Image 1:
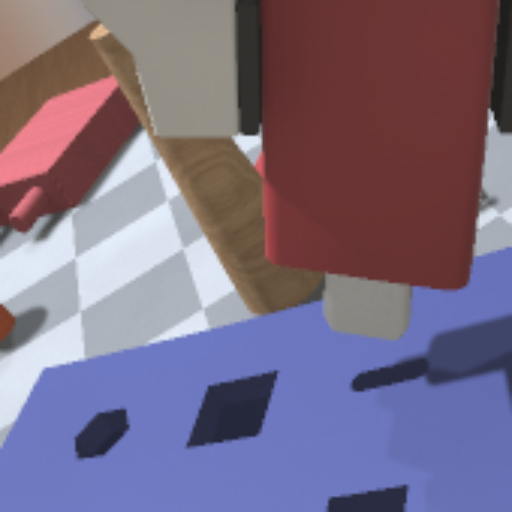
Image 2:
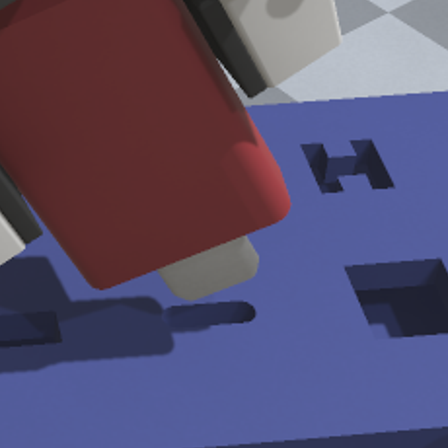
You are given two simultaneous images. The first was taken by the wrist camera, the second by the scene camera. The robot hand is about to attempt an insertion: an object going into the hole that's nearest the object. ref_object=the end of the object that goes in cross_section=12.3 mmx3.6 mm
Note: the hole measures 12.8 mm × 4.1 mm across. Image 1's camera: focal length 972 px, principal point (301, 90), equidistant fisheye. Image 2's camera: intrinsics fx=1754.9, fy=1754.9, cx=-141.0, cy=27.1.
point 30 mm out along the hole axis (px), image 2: (232, 145)
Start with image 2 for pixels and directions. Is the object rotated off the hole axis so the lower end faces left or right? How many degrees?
right, 25 deg
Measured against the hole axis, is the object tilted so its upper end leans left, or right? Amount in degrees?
left, 25 deg
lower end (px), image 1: (366, 329)
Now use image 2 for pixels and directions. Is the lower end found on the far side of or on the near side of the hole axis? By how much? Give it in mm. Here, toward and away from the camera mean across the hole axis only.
near side, 1.7 mm
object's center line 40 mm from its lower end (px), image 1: (377, 75)
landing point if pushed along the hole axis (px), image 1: (390, 366)
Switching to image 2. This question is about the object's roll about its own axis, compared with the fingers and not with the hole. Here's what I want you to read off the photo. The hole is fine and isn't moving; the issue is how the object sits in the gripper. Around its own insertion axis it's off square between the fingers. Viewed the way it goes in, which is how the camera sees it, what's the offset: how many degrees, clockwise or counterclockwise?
15 degrees clockwise
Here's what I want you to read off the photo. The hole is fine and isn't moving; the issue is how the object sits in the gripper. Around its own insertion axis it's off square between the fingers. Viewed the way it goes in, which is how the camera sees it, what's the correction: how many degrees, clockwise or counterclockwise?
15 degrees counterclockwise
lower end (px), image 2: (219, 280)
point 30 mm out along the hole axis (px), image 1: (291, 223)
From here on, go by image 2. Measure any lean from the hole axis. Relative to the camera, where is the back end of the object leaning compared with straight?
Toward the camera
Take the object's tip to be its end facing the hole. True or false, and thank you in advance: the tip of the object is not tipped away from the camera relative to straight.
False
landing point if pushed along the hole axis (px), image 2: (213, 324)
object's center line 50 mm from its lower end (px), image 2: (63, 42)
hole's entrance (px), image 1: (389, 375)
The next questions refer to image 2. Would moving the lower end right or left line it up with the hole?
left
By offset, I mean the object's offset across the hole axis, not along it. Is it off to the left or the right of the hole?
right
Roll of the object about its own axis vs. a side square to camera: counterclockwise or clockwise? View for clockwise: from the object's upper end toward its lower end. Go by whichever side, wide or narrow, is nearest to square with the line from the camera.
clockwise
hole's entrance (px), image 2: (208, 314)
